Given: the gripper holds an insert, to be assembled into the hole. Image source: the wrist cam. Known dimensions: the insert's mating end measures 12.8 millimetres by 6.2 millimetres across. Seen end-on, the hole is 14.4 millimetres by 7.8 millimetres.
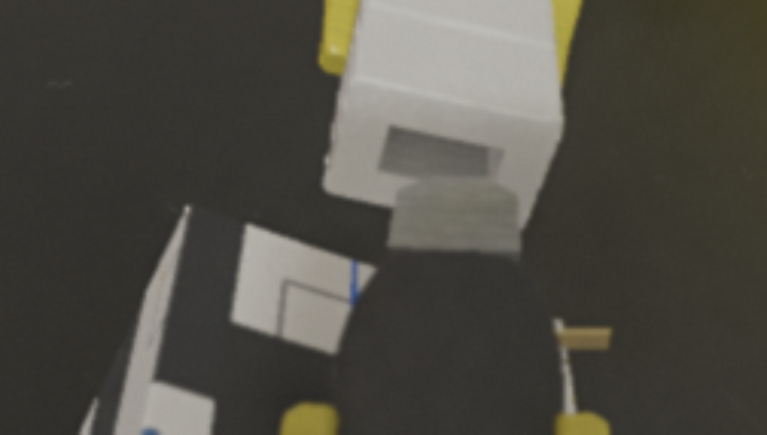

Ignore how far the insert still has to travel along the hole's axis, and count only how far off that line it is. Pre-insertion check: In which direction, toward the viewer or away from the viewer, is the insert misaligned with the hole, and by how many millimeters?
Toward the viewer, 5.0 mm

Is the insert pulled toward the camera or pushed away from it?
pulled

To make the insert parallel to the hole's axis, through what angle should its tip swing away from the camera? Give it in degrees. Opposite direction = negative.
-12

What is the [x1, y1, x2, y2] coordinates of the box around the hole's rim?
[376, 124, 505, 194]

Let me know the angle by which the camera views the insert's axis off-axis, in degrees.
30 degrees

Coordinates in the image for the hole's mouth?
(440, 160)

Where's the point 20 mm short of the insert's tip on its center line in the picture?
(453, 289)

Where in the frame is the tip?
(458, 189)

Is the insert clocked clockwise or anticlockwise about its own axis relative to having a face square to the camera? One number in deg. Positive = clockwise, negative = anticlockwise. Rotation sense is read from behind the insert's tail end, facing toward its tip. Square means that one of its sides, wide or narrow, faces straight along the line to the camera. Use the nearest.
-2

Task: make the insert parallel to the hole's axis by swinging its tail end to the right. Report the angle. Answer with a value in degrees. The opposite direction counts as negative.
1

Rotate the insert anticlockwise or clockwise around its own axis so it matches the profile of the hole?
clockwise

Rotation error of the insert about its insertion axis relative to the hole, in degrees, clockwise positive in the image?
-13

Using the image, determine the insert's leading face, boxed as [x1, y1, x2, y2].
[428, 176, 488, 203]

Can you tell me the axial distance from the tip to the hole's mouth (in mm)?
10.8 mm
